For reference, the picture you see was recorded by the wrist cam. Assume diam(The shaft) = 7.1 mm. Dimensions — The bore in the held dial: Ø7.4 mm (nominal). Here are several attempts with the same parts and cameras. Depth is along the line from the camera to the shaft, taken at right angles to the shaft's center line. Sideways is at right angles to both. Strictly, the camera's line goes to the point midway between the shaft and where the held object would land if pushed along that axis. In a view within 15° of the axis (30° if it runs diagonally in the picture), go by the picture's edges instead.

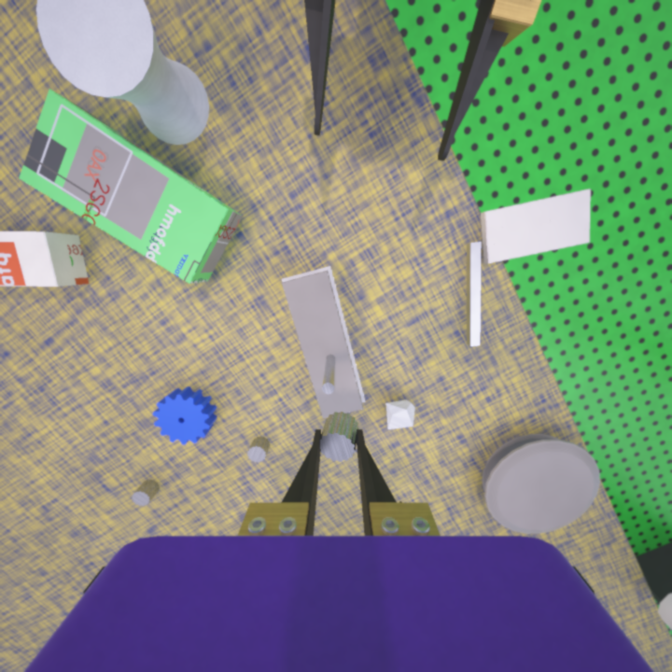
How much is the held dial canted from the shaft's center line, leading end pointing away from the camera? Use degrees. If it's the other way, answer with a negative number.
-8.6

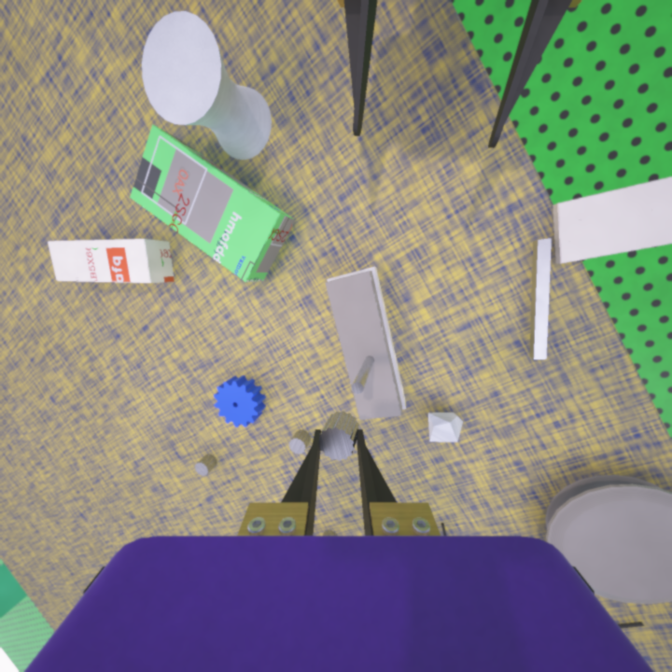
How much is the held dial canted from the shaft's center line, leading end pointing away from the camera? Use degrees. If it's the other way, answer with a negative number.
+0.1

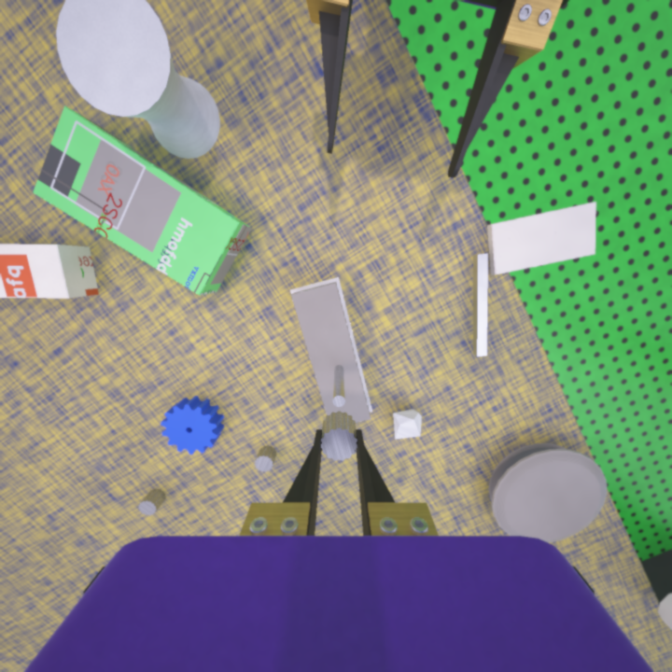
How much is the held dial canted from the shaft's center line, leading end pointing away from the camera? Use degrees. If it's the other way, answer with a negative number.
0.0
